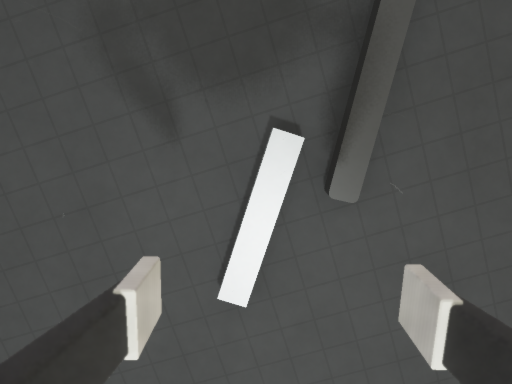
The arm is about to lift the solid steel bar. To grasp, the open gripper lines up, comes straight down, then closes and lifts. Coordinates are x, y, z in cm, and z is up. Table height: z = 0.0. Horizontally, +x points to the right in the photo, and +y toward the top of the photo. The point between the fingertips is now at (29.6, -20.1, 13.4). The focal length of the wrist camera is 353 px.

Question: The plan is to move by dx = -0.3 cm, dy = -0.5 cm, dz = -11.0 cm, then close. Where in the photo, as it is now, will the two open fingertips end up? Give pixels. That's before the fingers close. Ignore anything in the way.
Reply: (201, 220) and (334, 224)

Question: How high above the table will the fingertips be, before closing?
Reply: 2.4 cm

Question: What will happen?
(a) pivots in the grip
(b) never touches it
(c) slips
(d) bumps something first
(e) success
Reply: b

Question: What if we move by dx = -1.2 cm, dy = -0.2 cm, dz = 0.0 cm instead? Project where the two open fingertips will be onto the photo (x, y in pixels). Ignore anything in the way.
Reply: (130, 290) and (368, 298)

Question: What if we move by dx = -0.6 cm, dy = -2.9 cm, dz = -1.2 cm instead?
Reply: (158, 335) and (372, 342)
